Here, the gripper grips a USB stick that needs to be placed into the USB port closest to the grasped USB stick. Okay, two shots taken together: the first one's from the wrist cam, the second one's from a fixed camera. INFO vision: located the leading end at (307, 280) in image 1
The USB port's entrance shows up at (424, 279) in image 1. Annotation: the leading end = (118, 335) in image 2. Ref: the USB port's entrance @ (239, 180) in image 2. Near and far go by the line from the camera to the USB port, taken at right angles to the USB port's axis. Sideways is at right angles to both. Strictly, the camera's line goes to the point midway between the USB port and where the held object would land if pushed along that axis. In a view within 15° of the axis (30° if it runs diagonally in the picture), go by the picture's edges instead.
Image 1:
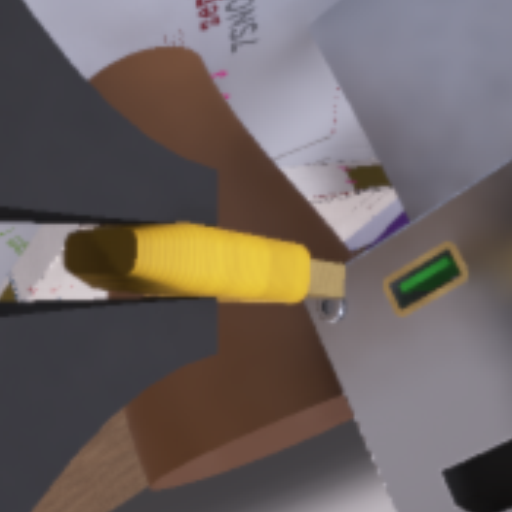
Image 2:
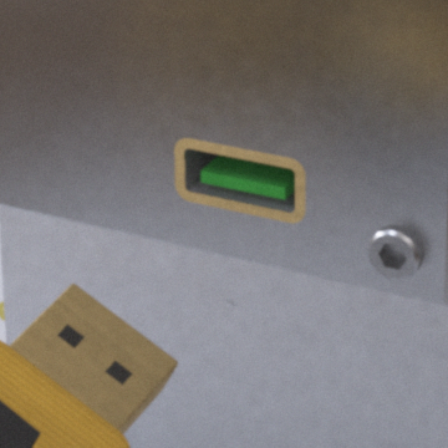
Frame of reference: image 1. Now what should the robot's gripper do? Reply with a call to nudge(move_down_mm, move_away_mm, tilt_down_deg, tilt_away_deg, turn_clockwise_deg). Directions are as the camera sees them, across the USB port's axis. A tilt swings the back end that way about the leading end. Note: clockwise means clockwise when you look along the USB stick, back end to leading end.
nudge(0.4, -3.1, 5, -1, -29)
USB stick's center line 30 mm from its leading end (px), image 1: (153, 259)
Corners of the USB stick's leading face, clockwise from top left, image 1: (272, 264), (346, 264), (344, 298), (270, 296)
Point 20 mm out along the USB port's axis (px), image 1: (365, 282)
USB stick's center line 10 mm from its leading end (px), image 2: (60, 396)
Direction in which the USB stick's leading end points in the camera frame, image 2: [0.52, -0.44, 0.73]
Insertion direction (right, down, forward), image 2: [0.50, -0.36, 0.78]
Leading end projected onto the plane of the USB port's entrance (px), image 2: (261, 200)
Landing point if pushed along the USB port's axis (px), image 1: (407, 277)
